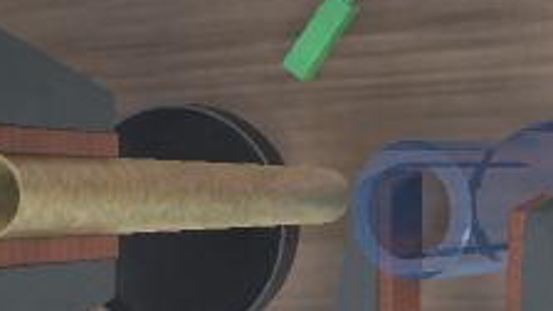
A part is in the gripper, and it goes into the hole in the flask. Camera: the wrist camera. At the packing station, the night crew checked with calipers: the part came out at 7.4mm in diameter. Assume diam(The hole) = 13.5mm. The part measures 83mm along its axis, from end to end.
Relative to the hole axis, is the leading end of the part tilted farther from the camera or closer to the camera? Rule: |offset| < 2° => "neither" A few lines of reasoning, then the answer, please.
If it were straight, the part would be seen about 35° from end-on
It's seen about 20° from end-on
Its rear end leans 35 - 20 = 15° closer to the camera, so its leading end points farther from the camera
So: farther
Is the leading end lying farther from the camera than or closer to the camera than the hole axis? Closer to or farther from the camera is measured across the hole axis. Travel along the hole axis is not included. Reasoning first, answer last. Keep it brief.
Leading end at [323, 195], hole at [407, 210]
Gap along the axis ≈ 10.7 mm
Pushed straight in, it lands at [368, 193]
Its miss has a component of 39.1 px farther from the camera
Scale that way ≈ 6.1 px/mm
Offset = 39.1 / 6.1 = 6.4 mm
So: farther
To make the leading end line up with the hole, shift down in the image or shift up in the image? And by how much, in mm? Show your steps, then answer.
Leading end at [323, 195], hole at [407, 210]
Gap along the axis ≈ 10.7 mm
Pushed straight in, it lands at [368, 193]
Its miss has a component of 18.8 px up in the image
Scale that way ≈ 7.16 px/mm
Offset = 18.8 / 7.16 = 2.6 mm
So: 2.6 mm down
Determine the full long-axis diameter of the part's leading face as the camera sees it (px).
55
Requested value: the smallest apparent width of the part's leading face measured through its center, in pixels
51
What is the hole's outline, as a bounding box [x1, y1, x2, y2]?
[366, 162, 450, 259]
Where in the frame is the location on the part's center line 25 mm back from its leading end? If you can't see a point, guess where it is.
[252, 195]
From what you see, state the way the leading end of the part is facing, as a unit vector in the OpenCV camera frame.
[0.45, -0.01, 0.89]
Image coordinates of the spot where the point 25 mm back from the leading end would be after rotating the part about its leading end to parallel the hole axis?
[205, 199]
